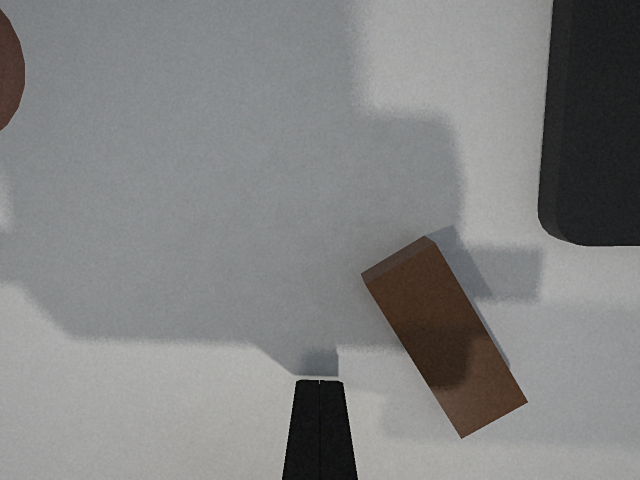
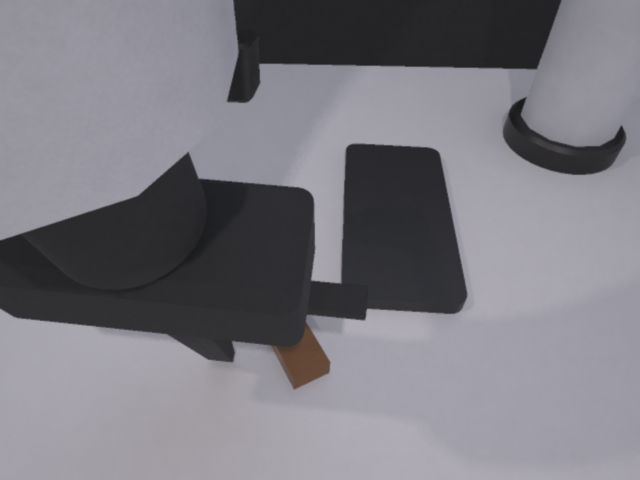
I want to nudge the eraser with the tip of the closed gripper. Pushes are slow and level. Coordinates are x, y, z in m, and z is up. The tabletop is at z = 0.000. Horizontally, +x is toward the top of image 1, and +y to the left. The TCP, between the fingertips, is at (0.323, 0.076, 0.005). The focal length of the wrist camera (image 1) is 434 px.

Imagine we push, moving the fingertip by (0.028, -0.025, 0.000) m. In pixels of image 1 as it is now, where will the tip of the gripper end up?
(413, 289)

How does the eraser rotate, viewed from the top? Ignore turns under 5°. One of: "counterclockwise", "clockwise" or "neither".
clockwise
